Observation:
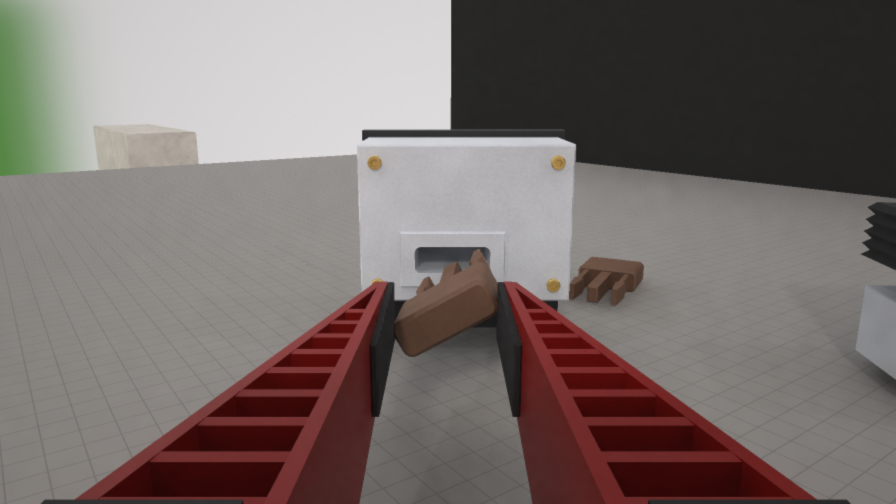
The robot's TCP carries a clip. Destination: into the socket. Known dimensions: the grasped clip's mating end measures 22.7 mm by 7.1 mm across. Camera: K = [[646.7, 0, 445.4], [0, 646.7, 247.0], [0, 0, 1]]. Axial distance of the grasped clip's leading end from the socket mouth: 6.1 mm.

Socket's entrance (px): (452, 260)
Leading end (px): (456, 273)
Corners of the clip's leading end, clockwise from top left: (422, 279), (479, 248), (490, 267), (434, 298)
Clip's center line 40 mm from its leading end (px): (446, 311)
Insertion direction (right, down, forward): [0.00, -0.23, 0.97]
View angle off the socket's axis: 14.6 deg
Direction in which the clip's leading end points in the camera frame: [0.08, -0.20, 0.98]
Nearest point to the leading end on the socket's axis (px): (452, 265)
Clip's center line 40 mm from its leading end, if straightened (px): (458, 316)
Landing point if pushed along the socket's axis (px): (456, 268)
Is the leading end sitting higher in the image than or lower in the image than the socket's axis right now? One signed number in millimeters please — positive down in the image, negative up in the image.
2.7
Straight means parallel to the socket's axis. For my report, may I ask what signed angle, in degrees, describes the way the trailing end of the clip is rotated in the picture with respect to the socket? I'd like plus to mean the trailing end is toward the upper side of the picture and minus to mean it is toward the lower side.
+1.6°
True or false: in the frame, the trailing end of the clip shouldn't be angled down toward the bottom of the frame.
False
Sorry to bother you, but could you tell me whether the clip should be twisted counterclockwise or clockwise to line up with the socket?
Clockwise
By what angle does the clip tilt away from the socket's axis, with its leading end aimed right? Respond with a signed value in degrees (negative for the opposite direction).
4.5
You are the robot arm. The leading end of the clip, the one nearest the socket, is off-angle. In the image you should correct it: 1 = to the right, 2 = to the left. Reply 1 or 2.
2
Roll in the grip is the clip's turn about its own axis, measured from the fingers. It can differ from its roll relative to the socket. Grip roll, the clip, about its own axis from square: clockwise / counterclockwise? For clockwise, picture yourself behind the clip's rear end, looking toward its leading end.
Counterclockwise
